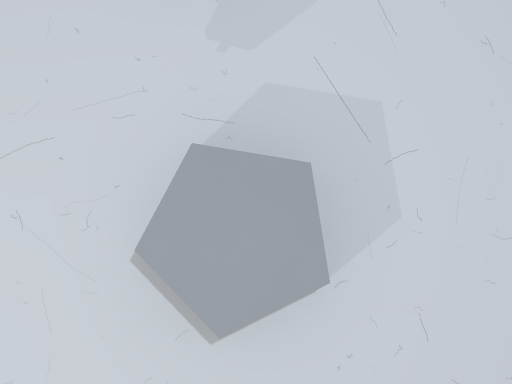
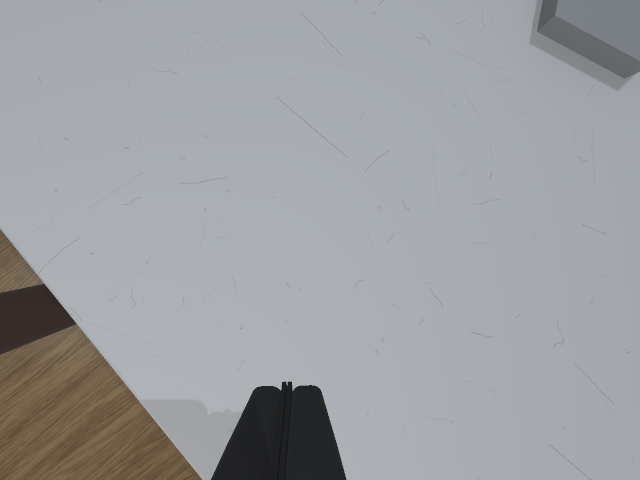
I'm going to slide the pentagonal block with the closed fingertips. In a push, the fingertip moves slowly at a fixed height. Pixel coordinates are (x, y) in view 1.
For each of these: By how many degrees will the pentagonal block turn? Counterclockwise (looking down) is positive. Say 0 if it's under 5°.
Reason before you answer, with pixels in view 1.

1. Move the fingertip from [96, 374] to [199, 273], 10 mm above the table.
Center of mass: [238, 235]
The line of the push goes through the center of mass.
That leaves almost no lever to turn it.
Answer: 0
